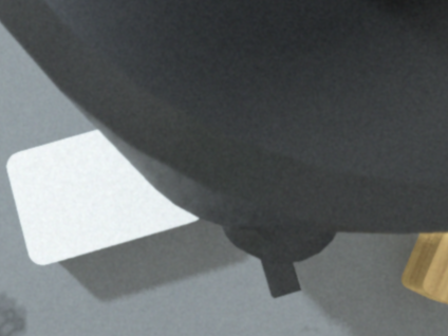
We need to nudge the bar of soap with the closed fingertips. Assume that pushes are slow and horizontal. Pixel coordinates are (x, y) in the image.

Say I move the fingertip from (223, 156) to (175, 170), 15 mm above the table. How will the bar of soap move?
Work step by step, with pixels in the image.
In the image, it goes mostly left.
The center of mass is at (110, 189).
The push's line passes through the center of mass.
Pushing left, through the center of mass, slides it with almost no turn.
Answer: It slides along with almost no turn.
